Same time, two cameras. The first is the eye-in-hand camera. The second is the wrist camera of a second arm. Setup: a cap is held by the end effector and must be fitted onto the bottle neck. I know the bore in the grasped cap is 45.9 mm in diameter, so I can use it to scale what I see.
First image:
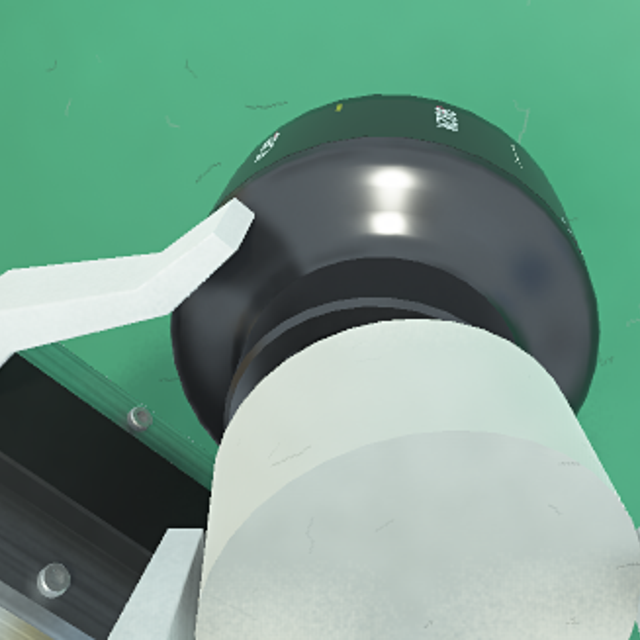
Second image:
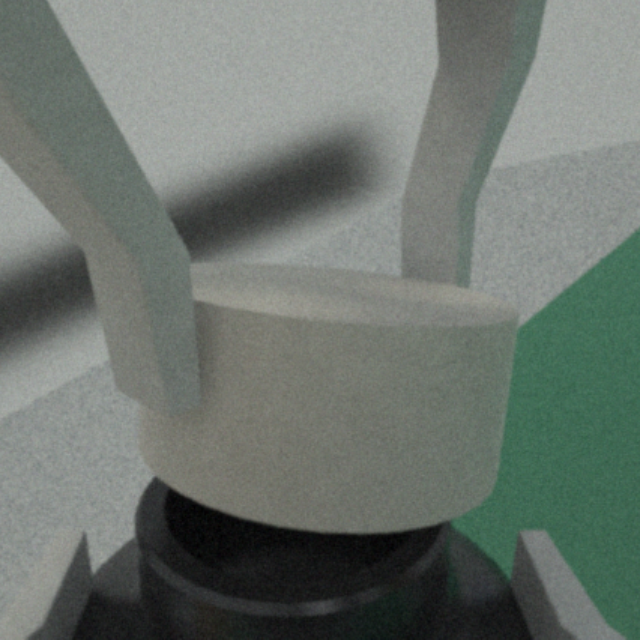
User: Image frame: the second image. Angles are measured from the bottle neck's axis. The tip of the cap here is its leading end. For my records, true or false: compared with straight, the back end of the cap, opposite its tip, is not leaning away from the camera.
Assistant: False
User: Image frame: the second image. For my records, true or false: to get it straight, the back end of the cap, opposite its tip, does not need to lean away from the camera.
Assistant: True
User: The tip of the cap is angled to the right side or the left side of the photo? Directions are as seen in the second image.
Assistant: It is angled to the left side.
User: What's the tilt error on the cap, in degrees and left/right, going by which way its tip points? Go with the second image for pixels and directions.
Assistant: 6° left
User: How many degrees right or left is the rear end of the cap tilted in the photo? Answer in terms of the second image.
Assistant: 6° right.
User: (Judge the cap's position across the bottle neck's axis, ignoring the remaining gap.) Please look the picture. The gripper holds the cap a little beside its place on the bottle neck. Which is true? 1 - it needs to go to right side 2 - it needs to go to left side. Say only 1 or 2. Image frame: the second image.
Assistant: 2
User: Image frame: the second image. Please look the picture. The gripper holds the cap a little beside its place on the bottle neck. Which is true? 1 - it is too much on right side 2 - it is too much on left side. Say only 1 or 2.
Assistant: 1
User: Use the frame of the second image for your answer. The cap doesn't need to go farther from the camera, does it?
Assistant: No, it doesn't.
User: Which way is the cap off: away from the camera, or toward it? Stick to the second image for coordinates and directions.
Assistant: away
